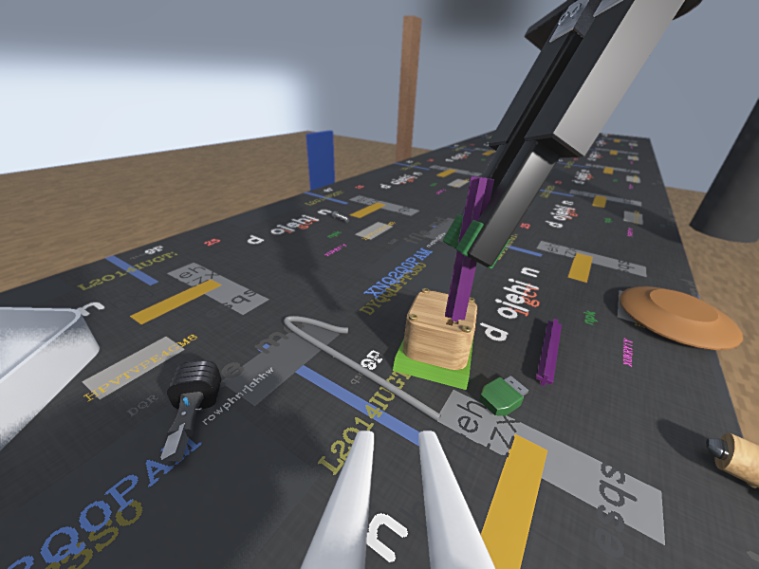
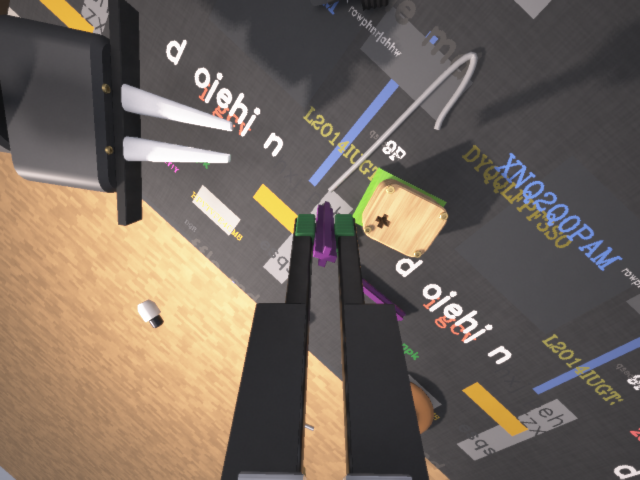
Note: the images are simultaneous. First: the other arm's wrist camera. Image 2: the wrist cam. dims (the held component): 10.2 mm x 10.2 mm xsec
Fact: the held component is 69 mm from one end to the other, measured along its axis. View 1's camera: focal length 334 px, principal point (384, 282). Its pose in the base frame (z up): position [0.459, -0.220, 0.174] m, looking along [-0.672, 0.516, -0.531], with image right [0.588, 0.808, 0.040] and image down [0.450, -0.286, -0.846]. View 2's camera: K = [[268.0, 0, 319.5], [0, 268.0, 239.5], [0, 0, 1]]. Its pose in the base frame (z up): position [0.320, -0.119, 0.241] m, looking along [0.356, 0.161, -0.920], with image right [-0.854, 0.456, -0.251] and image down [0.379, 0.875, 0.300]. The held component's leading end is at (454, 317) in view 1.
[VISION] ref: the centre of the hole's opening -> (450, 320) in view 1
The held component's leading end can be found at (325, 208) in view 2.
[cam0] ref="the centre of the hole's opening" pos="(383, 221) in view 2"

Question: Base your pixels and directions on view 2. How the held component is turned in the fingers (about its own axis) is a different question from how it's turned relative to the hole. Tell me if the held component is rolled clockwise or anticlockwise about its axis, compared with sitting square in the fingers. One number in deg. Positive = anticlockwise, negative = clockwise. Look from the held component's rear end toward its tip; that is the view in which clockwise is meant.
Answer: -18
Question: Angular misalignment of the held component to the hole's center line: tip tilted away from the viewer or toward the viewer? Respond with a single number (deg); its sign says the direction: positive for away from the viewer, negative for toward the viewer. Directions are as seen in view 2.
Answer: -3
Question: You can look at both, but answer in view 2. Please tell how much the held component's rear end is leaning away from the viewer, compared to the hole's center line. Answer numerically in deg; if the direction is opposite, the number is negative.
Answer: +3
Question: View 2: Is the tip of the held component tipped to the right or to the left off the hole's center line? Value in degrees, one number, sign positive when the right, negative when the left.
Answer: -6
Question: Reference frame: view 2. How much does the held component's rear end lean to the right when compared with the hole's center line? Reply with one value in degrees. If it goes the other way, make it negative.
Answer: +6
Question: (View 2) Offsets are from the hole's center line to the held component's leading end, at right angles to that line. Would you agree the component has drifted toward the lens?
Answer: Yes
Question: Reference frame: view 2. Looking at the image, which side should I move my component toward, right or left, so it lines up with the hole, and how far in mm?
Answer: Right, 41 mm
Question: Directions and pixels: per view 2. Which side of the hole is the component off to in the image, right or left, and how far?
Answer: Left, 41 mm
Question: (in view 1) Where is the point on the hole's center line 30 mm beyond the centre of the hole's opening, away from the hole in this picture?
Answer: (457, 280)
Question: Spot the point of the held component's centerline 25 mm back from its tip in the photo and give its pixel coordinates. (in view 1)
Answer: (463, 271)
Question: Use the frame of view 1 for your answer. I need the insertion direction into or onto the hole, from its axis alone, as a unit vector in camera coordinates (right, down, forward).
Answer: [-0.08, 0.91, 0.41]
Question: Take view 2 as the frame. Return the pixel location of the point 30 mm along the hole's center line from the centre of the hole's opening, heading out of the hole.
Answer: (387, 234)
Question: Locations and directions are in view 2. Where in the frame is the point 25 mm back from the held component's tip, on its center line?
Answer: (324, 221)
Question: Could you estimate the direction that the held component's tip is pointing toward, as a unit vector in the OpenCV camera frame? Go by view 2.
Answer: [0.02, -0.42, 0.91]
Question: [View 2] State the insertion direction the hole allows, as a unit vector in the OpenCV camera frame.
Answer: [0.13, -0.36, 0.92]
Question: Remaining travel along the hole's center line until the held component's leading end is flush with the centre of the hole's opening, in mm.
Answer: 28 mm
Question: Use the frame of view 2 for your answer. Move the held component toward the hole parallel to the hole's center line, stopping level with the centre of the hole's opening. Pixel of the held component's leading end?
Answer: (328, 199)
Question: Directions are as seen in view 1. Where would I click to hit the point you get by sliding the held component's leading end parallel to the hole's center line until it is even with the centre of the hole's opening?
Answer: (446, 361)
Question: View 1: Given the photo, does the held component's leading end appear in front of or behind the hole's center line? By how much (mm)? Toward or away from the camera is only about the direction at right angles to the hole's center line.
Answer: 45 mm in front
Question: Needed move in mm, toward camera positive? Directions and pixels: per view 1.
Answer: -45 mm
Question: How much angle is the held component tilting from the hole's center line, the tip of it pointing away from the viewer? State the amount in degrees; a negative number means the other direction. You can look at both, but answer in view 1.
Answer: -7
